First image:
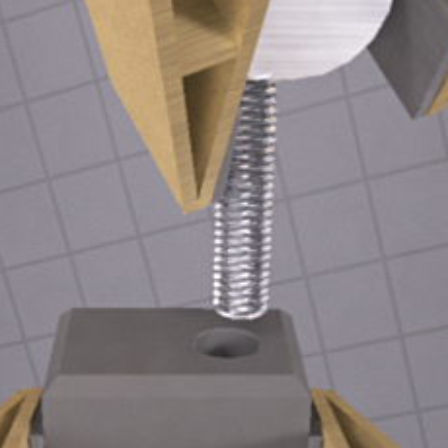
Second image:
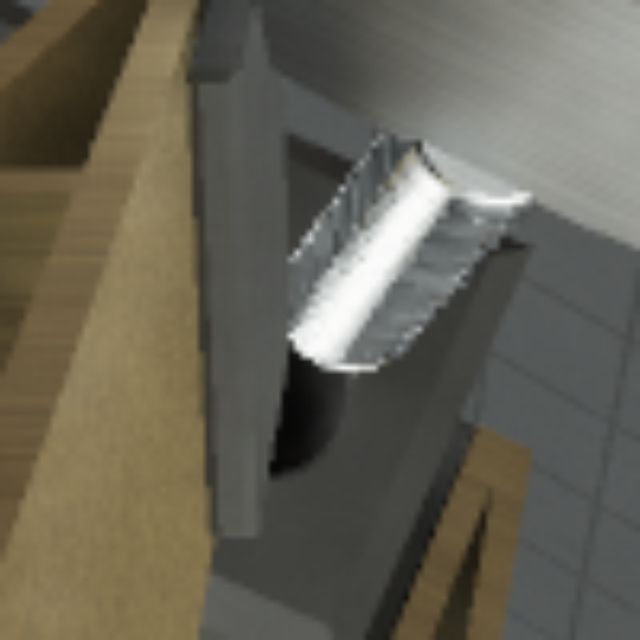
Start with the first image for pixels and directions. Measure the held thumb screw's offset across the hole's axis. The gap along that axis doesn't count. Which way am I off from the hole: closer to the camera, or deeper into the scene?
Deeper into the scene.

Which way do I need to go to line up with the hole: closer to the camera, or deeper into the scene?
Closer to the camera.

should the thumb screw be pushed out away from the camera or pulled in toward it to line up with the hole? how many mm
pulled in toward the camera, 4.2 mm

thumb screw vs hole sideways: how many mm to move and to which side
1.3 mm, left

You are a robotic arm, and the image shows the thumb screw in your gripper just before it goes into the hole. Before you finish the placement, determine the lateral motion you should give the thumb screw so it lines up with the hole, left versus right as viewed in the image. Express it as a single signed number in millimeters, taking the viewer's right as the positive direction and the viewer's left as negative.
-1.3 mm
